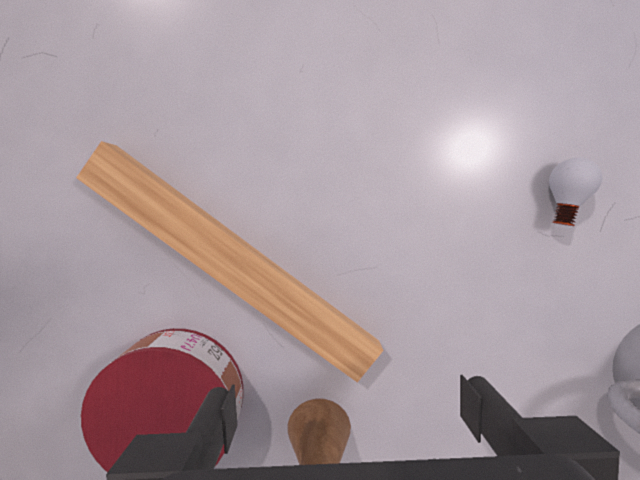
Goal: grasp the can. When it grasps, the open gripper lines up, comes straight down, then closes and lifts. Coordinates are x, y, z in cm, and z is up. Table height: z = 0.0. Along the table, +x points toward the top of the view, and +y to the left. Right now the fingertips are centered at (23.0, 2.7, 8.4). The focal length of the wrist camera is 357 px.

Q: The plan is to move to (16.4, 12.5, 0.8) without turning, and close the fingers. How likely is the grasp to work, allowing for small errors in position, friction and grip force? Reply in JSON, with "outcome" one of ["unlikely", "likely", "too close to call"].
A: {"outcome": "too close to call"}

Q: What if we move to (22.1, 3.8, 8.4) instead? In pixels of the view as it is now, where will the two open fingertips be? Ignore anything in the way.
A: (211, 424) and (433, 414)

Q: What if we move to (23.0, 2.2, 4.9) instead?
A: (261, 366) and (442, 358)
